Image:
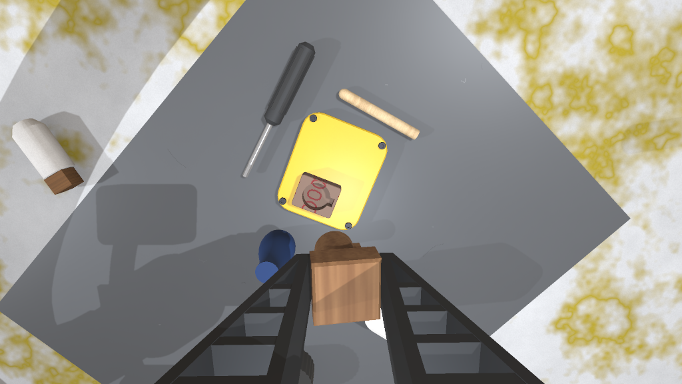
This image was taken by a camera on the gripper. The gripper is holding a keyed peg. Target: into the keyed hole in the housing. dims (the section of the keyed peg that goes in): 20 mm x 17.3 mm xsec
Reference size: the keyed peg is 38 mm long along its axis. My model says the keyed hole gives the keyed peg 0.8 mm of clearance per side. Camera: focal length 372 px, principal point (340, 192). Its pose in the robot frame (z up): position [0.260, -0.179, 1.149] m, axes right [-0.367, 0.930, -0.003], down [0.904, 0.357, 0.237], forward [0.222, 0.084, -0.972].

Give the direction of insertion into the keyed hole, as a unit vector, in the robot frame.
[0.00, 0.00, -1.00]
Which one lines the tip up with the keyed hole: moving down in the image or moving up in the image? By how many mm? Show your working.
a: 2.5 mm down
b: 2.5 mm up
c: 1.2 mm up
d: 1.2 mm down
Tip at (333, 249), keyed hole at (316, 196)
Gap along the axis ≈ 87.9 mm
Pushed straight in, it lands at (336, 198)
Its miss has a component of 1.7 px down in the image
Scale that way ≈ 1.44 px/mm
Offset = 1.7 / 1.44 = 1.2 mm
Final answer: c
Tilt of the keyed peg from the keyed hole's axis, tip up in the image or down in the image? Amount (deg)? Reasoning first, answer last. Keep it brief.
Tip at (333, 249)
30 mm back along its center line: (344, 282)
If it were straight, that would be at (332, 281)
The difference has a component of 2.1 px down in the image
At about 2.51 px/mm, that's 2.1 / 2.51 = 0.8 mm
Its rear end leans asin(0.8 / 30) = 2° that way, so its tip points up in the image
Final answer: up, 2°
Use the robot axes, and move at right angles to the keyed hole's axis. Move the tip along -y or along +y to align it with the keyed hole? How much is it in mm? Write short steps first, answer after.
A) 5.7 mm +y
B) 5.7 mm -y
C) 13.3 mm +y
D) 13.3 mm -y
Move right ≈ -13.8 mm, along [-0.37, 0.93, 0.00]
Move down in the image ≈ -1.2 mm, along [0.93, 0.37, 0.00]
y: -13.8 × 0.93 + -1.2 × 0.37 = -13.3 mm
Final answer: D
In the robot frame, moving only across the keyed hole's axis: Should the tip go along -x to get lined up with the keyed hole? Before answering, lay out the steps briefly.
Move right ≈ -13.8 mm, along [-0.37, 0.93, 0.00]
Move down in the image ≈ -1.2 mm, along [0.93, 0.37, 0.00]
x: -13.8 × -0.37 + -1.2 × 0.93 = 4.0 mm
Final answer: no
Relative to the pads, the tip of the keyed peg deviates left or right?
left
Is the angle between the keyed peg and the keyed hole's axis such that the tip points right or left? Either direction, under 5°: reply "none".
left
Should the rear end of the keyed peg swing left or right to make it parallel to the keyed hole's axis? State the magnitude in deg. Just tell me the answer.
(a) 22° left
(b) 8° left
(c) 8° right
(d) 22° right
b
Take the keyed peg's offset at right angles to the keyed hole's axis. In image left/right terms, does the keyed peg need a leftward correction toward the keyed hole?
Yes
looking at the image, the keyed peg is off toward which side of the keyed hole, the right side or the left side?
the right side
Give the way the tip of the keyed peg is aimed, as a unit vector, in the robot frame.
[0.03, -0.15, -0.99]
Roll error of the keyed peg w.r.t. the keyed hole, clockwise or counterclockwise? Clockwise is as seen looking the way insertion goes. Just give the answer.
counterclockwise
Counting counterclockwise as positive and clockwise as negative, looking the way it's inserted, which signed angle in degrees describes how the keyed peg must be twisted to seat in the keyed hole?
-22°
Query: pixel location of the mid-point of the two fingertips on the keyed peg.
(344, 276)
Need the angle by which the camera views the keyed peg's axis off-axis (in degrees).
25°
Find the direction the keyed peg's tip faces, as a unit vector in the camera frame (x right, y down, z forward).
[-0.14, -0.26, 0.95]
